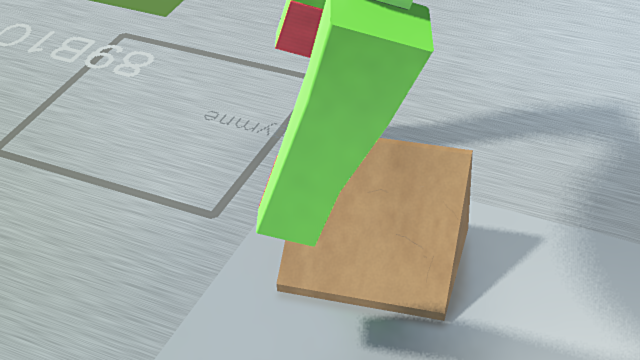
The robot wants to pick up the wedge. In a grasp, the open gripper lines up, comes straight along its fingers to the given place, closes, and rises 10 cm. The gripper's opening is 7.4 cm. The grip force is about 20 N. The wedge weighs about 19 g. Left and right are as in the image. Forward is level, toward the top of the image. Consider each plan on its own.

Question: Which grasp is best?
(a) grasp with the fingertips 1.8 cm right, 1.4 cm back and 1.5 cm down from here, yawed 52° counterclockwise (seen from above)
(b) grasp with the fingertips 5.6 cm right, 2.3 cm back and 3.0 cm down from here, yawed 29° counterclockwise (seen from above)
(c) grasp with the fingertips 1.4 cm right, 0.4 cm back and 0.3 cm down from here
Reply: (a)
